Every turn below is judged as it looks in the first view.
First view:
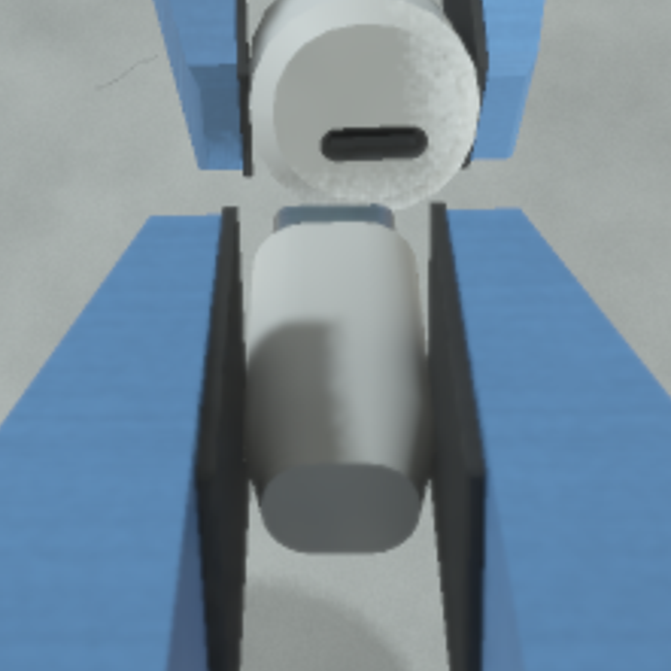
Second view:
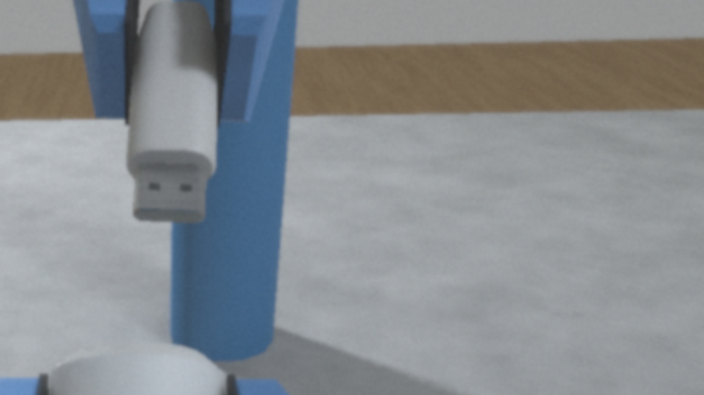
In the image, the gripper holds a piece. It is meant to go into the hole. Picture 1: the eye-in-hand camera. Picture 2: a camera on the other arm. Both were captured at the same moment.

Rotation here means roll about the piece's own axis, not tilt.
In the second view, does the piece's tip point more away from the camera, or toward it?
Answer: Toward
